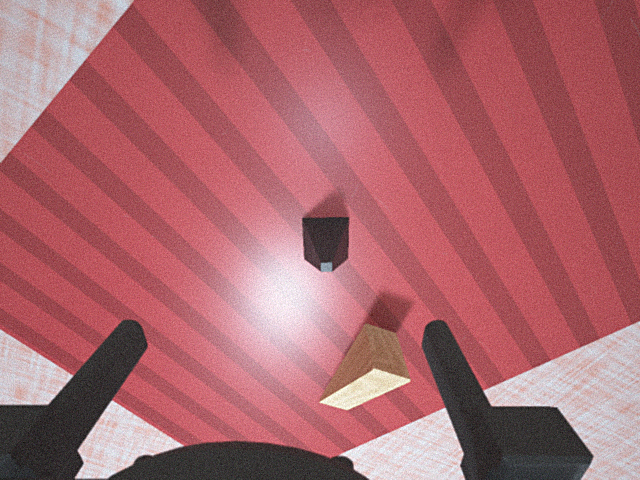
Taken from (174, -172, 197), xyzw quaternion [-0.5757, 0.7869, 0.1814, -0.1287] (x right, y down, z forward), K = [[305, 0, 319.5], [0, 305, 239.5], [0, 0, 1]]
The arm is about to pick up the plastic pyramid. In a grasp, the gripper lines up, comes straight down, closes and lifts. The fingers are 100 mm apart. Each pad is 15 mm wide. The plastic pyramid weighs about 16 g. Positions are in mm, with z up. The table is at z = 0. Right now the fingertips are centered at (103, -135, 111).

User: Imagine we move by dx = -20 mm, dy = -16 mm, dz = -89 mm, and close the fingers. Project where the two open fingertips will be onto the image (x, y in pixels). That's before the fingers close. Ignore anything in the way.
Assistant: (256, 252) and (410, 252)

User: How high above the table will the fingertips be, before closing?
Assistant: 22 mm

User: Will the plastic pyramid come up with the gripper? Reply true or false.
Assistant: true
